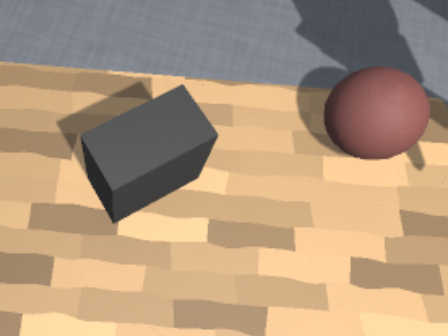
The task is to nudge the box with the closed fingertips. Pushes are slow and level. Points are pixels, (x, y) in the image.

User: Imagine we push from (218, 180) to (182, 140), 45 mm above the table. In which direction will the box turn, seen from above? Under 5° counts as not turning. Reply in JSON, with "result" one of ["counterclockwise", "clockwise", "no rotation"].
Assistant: {"result": "counterclockwise"}
